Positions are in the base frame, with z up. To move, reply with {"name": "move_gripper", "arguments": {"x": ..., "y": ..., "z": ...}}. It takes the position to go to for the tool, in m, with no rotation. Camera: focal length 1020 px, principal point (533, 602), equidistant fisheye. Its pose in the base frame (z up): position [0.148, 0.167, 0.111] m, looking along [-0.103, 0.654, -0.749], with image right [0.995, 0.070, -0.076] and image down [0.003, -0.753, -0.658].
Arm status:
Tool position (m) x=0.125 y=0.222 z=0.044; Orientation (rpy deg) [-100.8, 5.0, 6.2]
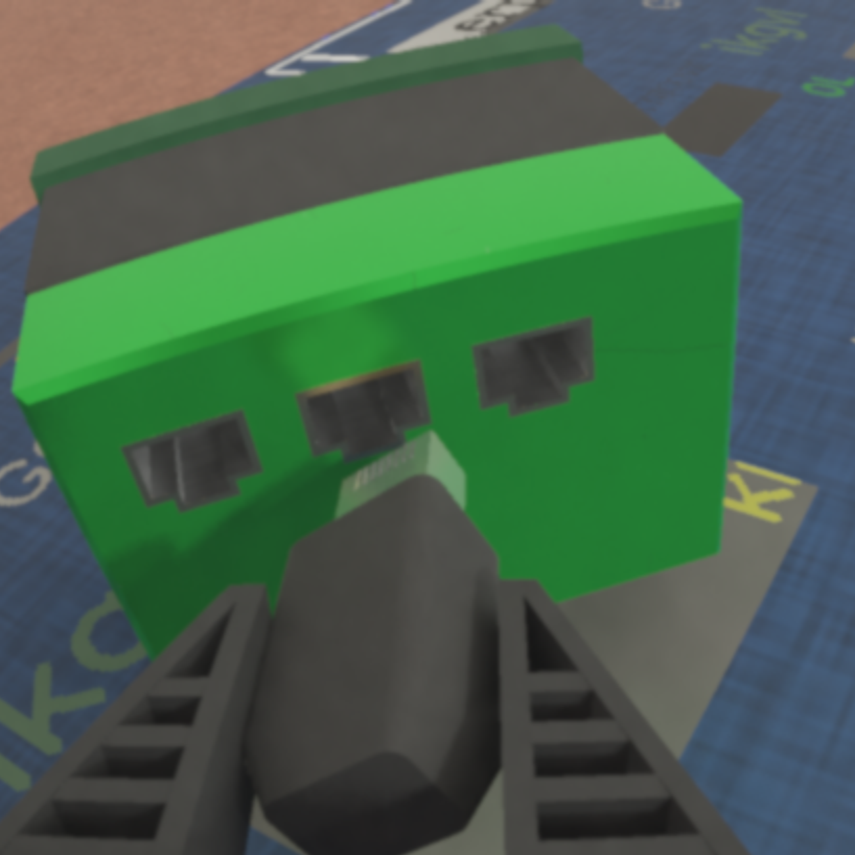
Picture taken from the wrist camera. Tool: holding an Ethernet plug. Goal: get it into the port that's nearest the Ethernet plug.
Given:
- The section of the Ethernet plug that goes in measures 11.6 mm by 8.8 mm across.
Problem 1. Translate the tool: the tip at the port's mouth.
{"name": "move_gripper", "arguments": {"x": 0.120, "y": 0.229, "z": 0.048}}
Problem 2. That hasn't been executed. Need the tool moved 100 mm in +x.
{"name": "move_gripper", "arguments": {"x": 0.225, "y": 0.222, "z": 0.044}}
